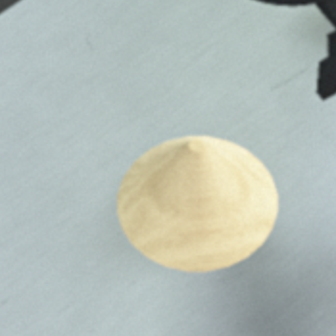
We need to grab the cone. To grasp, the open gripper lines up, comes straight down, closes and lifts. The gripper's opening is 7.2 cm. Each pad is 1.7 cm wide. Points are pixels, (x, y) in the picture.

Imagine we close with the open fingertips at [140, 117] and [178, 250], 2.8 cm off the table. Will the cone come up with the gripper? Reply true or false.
false
